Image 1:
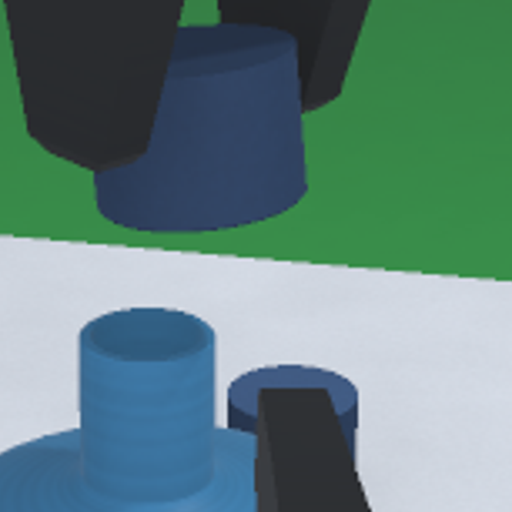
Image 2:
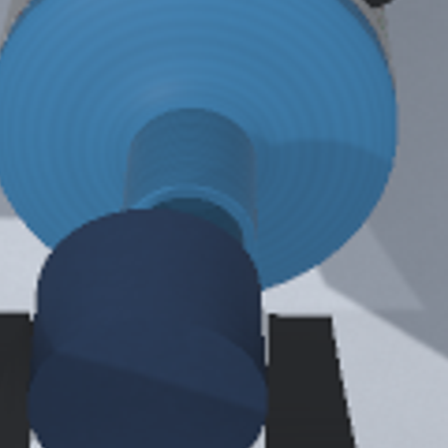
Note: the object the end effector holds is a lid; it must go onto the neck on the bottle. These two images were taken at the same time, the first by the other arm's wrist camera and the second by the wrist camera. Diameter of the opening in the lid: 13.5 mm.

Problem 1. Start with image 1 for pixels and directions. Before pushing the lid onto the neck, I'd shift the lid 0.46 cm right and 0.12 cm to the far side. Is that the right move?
No. That move goes the wrong way. Swing the lid's rear end 5 degrees right and 2 degrees to the near side, pivoting on its leading end. Move the lid 0.46 cm left and 0.12 cm to the far side. Then slide it straight on.
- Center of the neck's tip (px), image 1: x=146, y=334
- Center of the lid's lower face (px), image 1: x=202, y=198
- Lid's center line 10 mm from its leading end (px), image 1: x=190, y=79
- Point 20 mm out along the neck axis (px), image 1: x=144, y=106
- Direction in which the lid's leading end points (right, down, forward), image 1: [0.09, 0.95, 0.31]
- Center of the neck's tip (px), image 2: x=187, y=244
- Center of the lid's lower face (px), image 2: x=149, y=293
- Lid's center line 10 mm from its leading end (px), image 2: x=148, y=384
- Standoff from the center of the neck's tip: 1.25 cm
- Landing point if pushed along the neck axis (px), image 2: x=156, y=204
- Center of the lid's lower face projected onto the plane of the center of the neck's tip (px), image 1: x=202, y=339
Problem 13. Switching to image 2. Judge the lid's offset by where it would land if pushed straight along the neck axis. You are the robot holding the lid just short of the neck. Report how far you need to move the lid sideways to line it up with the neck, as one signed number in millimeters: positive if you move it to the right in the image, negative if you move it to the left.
+2.8 mm
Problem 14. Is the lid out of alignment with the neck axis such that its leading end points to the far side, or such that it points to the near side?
Near side
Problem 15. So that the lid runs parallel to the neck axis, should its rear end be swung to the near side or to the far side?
Near side
